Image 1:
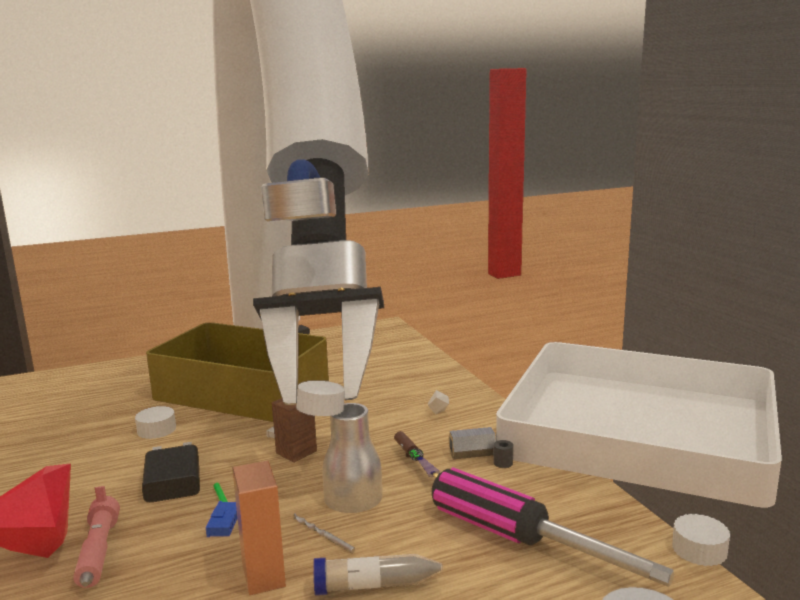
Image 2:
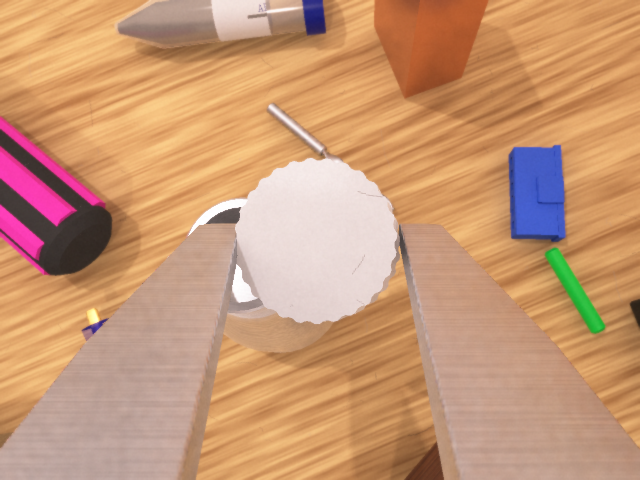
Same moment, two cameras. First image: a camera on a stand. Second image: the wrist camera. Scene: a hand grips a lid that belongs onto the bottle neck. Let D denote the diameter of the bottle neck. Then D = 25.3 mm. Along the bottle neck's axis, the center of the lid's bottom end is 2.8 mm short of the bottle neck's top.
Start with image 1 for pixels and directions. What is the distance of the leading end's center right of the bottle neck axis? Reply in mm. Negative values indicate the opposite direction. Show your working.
Leading end at [319, 408], bottle neck at [349, 410]
Gap along the axis ≈ 2.8 mm
Pushed straight on, it lands at [320, 412]
Its miss has a component of 28.9 px left
Scale that way ≈ 1.53 px/mm
Offset = 28.9 / 1.53 = 18.9 mm
So: -18.9
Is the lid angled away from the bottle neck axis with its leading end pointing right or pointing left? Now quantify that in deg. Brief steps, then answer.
Leading end at [319, 408]
10 mm back along its center line: [321, 393]
If it were straight, that would be at [319, 394]
The difference has a component of 2.0 px right
At about 1.55 px/mm, that's 2.0 / 1.55 = 1.3 mm
Its back end leans asin(1.3 / 10) = 7° that way, so its leading end points left
So: 7° left
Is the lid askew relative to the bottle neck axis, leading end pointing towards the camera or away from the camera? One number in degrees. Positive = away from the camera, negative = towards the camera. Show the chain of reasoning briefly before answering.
If it were straight, the lid would be seen about 65° from end-on
It's seen about 72° from end-on
Its back end leans 72 - 65 = 7° away from the camera, so its leading end points towards the camera
So: -7
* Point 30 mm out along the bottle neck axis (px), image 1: [346, 368]
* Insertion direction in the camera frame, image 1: [0.03, 0.96, 0.29]
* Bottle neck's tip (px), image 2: [239, 253]
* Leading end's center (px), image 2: [326, 244]
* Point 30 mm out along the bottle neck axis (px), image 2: [201, 220]
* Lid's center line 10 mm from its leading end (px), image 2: [317, 241]
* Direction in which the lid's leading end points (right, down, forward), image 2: [0.18, 0.07, 0.98]
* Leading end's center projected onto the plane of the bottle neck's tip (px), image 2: [327, 247]
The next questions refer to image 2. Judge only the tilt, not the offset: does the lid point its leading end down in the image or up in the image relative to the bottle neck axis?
Up
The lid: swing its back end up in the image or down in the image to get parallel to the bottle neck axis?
Up
